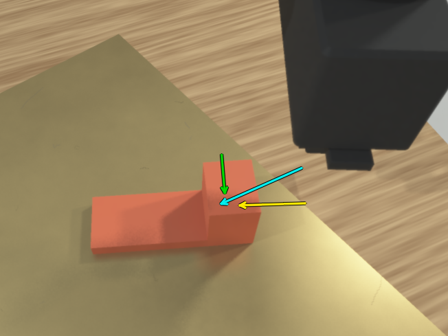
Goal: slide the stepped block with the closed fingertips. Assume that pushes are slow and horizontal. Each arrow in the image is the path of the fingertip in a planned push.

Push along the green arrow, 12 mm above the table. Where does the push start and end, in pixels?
From [221, 154] to [224, 192]

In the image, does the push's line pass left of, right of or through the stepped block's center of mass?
Right of it

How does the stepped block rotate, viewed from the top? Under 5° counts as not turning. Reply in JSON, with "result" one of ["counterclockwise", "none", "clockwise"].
{"result": "clockwise"}
